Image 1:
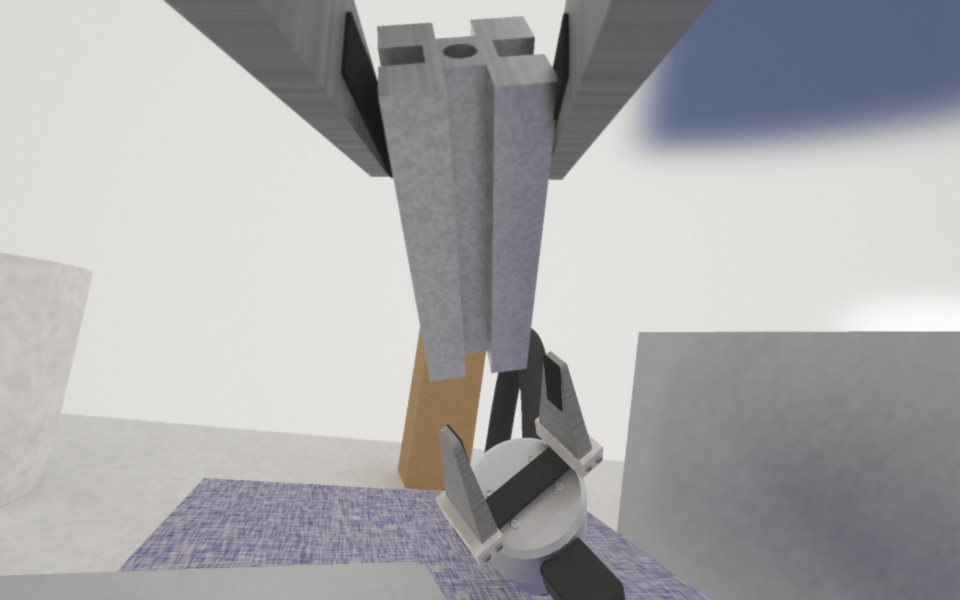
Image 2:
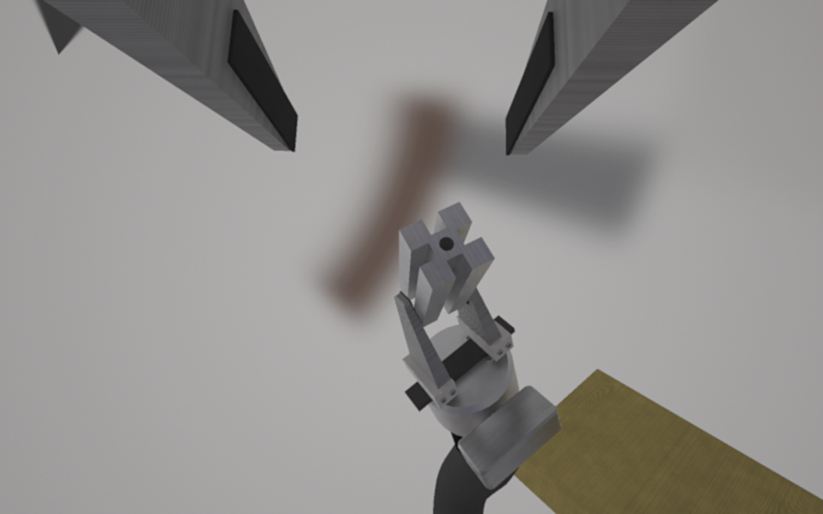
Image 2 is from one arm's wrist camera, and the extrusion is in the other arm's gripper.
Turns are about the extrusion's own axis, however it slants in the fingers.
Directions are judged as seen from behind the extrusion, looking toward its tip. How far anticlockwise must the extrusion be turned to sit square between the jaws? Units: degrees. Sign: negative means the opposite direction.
-10

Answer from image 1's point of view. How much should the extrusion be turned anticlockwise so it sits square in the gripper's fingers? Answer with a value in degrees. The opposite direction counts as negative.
-10

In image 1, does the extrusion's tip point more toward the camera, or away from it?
away

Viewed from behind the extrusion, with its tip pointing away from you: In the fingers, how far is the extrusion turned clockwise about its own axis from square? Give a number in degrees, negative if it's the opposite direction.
-10

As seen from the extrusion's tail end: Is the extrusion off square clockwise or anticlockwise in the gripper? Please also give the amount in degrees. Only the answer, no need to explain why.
10° anticlockwise
